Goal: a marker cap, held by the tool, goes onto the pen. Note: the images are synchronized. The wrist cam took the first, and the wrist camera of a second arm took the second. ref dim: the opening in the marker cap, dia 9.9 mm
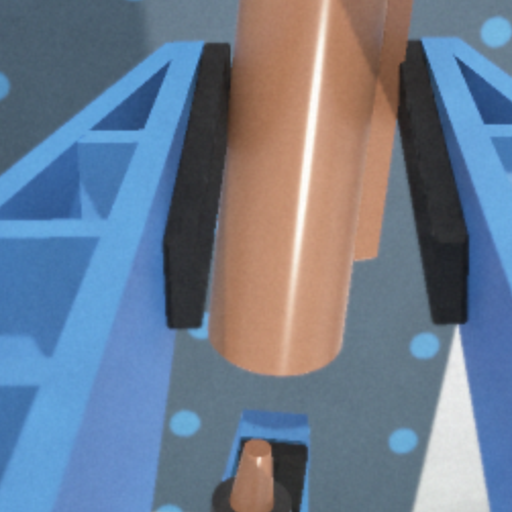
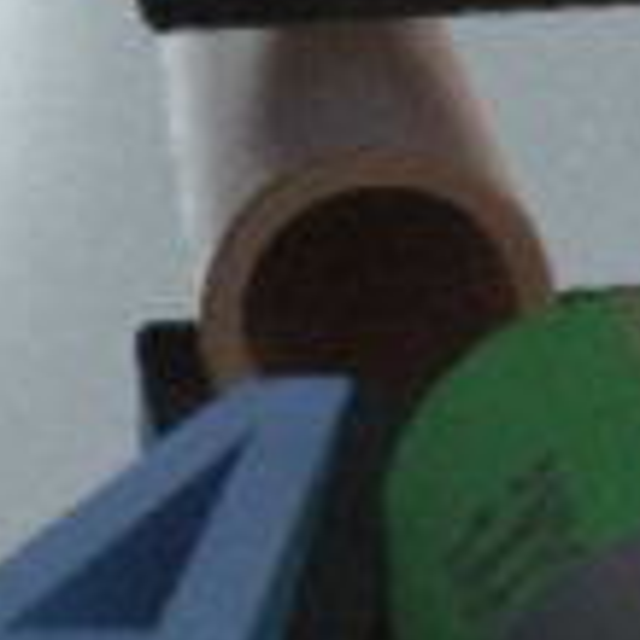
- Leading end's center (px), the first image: (274, 336)
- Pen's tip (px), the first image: (257, 448)
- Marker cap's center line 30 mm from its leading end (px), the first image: (308, 43)
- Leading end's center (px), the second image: (380, 318)
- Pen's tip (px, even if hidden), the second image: (562, 368)
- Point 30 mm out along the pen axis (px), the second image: (469, 143)
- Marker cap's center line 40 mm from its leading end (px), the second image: (305, 57)
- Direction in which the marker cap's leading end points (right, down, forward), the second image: [0.16, 0.22, -0.96]
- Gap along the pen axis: 8.5 mm
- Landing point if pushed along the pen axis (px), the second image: (401, 393)
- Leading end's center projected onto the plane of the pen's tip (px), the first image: (266, 411)
